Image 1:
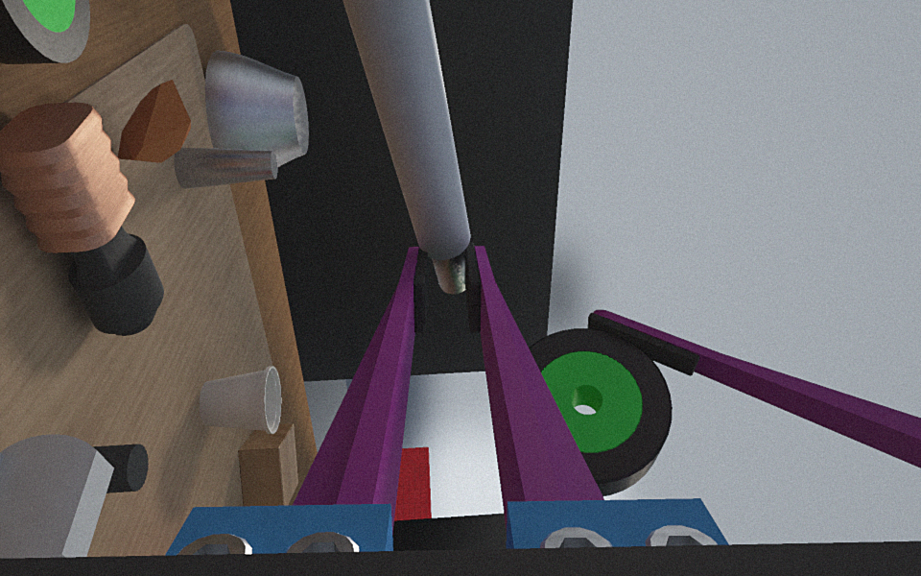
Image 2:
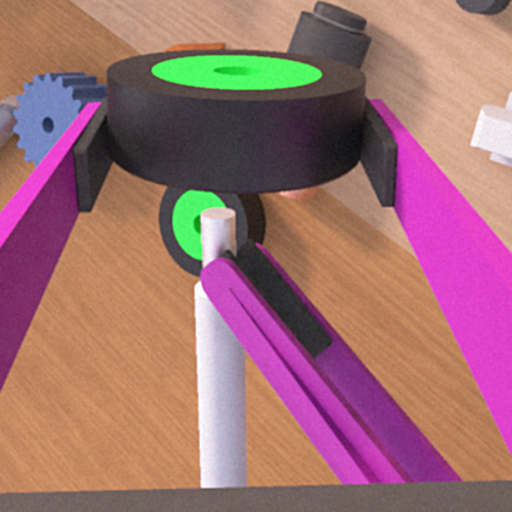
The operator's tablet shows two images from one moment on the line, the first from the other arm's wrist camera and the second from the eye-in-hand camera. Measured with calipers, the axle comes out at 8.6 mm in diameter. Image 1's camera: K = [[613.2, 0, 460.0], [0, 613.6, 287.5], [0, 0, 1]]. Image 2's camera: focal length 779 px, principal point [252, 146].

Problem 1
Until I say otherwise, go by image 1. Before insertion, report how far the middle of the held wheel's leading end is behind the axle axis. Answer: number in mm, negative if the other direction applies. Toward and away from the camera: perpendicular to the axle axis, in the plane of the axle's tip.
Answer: -25.5
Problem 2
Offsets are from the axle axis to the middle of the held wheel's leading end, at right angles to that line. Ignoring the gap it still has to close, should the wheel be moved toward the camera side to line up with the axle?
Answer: No
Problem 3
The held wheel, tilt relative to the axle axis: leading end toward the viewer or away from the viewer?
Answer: Away
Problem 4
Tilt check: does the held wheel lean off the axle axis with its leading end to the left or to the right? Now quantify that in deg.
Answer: 0 degrees
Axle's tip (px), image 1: [454, 280]
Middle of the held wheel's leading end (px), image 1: [586, 399]
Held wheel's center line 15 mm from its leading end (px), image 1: [583, 418]
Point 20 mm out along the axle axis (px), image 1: [462, 314]
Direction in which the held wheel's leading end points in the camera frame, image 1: [-0.11, -0.53, -0.84]
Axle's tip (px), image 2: [218, 213]
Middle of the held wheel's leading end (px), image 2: [234, 152]
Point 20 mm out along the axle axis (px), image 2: [216, 137]
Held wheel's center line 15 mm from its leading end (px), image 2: [236, 74]
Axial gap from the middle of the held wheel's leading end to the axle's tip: 28.5 mm
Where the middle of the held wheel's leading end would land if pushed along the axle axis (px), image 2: [237, 289]
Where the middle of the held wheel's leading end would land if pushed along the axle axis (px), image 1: [594, 359]
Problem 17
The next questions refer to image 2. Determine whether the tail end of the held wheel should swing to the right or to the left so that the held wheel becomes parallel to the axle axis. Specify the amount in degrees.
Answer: Left, 2 degrees
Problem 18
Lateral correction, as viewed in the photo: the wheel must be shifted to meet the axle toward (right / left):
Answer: Left
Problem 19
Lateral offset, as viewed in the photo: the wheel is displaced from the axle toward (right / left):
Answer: Right
